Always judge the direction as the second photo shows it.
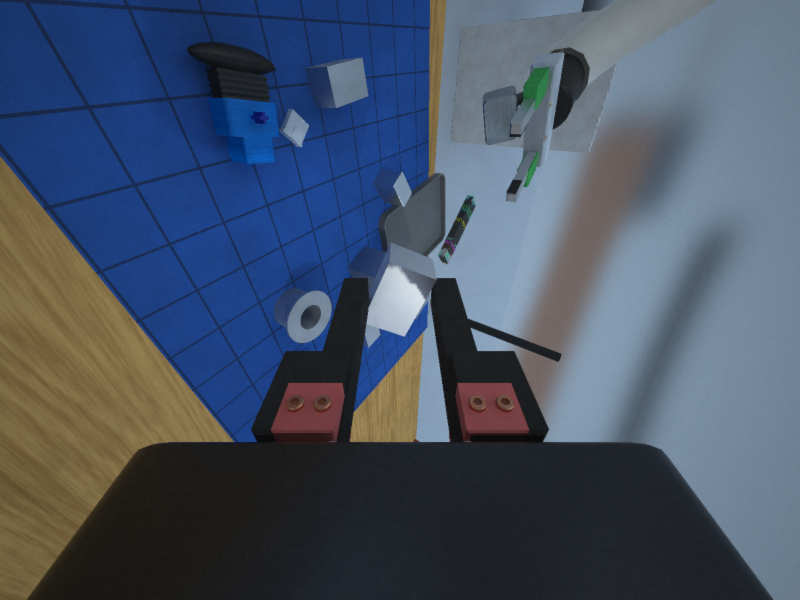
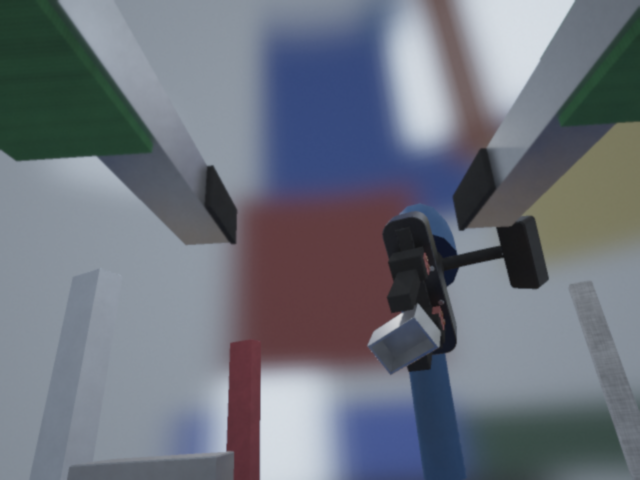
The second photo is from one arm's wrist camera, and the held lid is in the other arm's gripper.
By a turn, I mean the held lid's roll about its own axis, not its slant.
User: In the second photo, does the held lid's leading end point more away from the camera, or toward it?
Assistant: toward
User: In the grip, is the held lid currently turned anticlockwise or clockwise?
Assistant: anticlockwise
